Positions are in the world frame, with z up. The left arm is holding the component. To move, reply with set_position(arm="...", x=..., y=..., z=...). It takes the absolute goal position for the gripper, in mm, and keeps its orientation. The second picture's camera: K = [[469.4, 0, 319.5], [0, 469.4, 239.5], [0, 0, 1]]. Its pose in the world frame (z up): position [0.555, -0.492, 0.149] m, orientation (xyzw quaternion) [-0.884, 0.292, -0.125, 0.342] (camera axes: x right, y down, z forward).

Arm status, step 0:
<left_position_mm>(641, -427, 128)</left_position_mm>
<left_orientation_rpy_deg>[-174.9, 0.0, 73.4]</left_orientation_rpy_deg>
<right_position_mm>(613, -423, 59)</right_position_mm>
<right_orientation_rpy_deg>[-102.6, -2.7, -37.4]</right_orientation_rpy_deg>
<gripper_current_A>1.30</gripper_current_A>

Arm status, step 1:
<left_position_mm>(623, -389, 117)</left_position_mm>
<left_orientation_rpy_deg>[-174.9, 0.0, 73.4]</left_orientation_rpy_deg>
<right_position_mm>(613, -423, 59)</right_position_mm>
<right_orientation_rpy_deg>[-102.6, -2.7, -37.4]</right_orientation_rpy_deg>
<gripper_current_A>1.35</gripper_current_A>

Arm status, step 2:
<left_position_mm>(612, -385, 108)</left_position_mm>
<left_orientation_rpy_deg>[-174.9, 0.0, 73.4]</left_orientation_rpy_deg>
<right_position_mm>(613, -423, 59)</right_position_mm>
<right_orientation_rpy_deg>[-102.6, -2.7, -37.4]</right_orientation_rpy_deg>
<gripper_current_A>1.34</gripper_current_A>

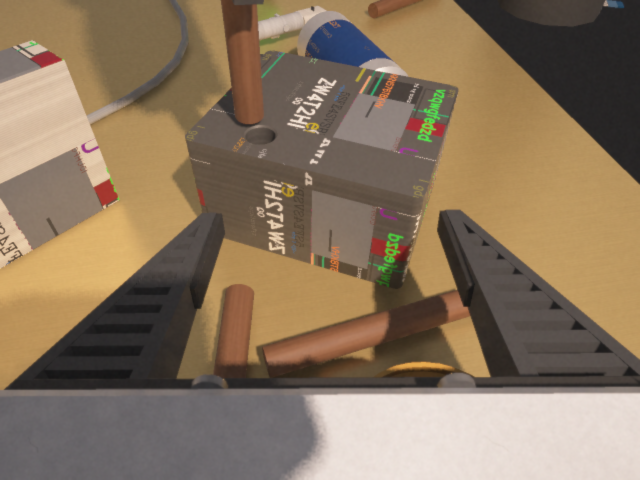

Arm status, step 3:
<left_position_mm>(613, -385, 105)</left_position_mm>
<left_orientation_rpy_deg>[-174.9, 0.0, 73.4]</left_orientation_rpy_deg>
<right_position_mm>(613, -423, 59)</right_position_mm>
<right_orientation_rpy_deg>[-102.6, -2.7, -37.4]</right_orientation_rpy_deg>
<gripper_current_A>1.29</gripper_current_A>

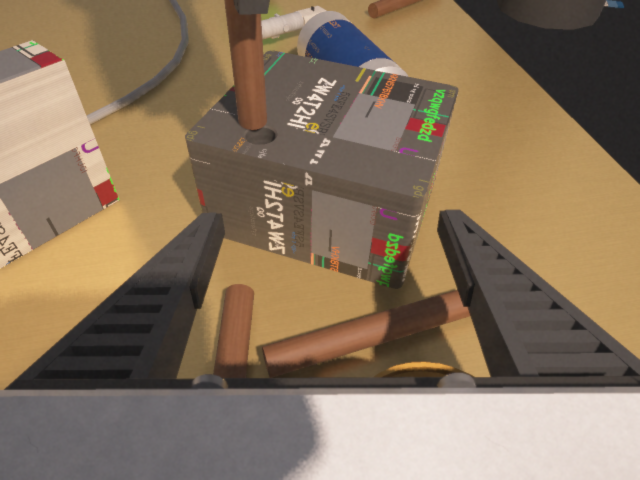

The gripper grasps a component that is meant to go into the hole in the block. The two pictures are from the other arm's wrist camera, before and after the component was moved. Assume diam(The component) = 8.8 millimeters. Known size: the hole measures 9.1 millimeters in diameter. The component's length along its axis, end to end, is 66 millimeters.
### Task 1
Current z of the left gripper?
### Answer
105 mm
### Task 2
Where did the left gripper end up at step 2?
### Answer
(612, -385, 108)
